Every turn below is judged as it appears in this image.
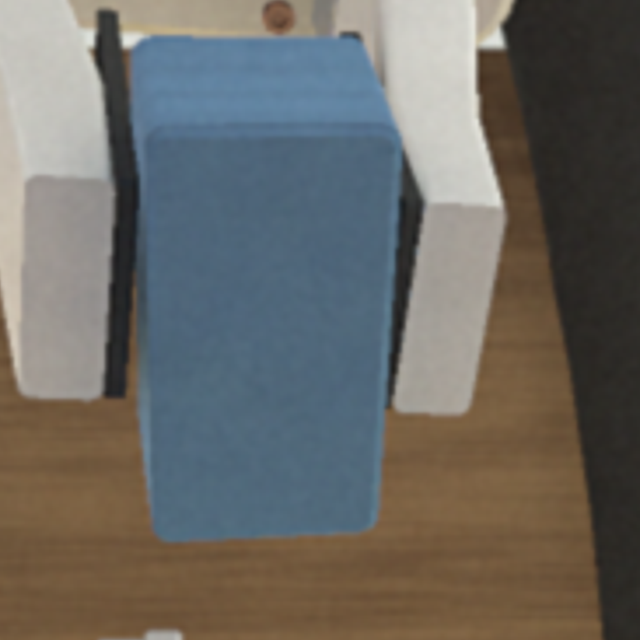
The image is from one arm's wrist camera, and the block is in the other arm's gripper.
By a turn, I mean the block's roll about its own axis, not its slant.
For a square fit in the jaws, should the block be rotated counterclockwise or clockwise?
Clockwise
